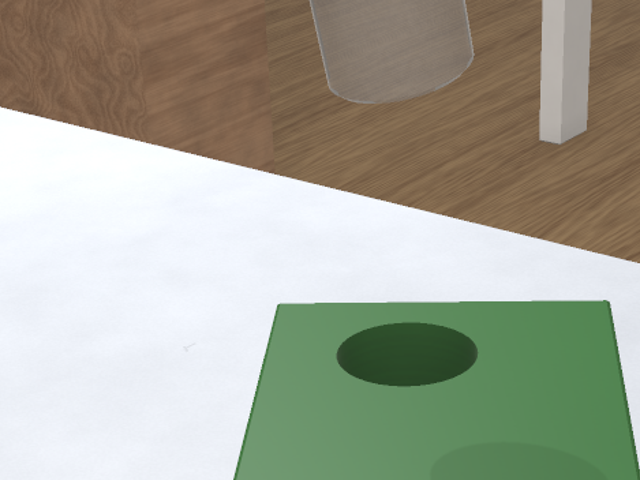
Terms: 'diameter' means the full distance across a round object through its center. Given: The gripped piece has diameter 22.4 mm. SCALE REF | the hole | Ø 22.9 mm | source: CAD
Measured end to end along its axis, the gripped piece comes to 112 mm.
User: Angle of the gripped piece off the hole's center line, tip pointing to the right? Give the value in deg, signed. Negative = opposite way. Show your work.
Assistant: Tip at (401, 74)
10 mm back along its center line: (389, 12)
If it were straight, that would be at (400, 9)
The difference has a component of 10.8 px to the left
At about 6.75 px/mm, that's 10.8 / 6.75 = 1.6 mm
Its top leans asin(1.6 / 10) = 9° that way, so its tip points to the right
Answer: 9
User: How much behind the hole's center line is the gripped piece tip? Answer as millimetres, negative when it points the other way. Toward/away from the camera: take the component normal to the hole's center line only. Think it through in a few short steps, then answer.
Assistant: Tip at (401, 74), hole at (406, 353)
Gap along the axis ≈ 45.0 mm
Pushed straight in, it lands at (406, 337)
Its miss has a component of 15.5 px away from the viewer
Scale that way ≈ 2.73 px/mm
Offset = 15.5 / 2.73 = 5.7 mm
Answer: 5.7
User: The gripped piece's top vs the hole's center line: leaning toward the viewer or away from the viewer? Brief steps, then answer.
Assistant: Tip at (401, 74)
10 mm back along its center line: (389, 12)
If it were straight, that would be at (400, 9)
The difference has a component of 1.5 px toward the viewer
At about 1.76 px/mm, that's 1.5 / 1.76 = 0.9 mm
Its top leans asin(0.9 / 10) = 5° that way, so its tip points away from the viewer
Answer: toward
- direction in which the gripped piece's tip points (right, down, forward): [0.25, 0.82, 0.52]
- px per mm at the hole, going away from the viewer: 2.8
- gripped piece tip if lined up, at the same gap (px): (401, 85)
